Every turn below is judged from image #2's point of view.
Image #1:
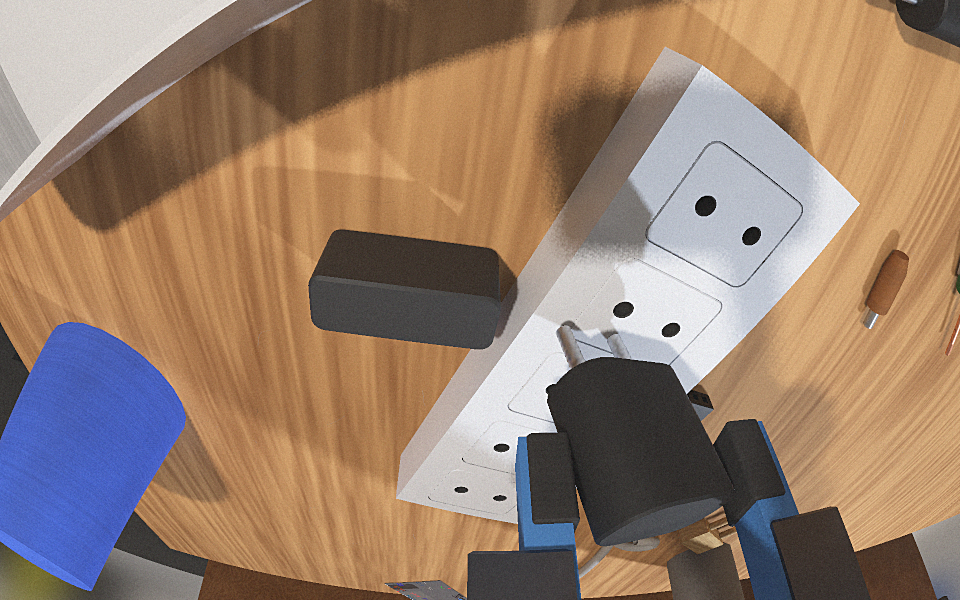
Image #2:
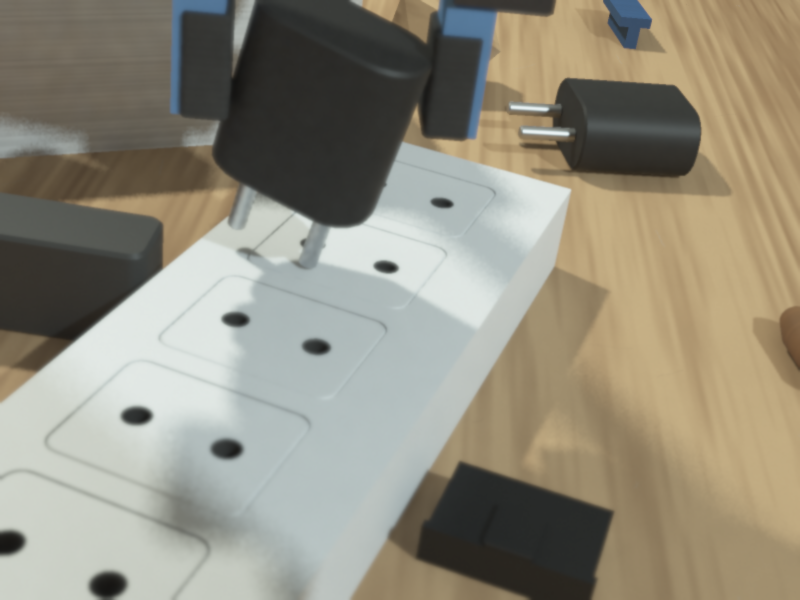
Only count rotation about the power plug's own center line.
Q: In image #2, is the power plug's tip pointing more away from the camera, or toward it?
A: Away
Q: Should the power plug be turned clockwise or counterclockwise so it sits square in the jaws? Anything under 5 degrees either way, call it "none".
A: Counterclockwise
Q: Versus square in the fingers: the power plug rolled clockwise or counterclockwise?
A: Clockwise
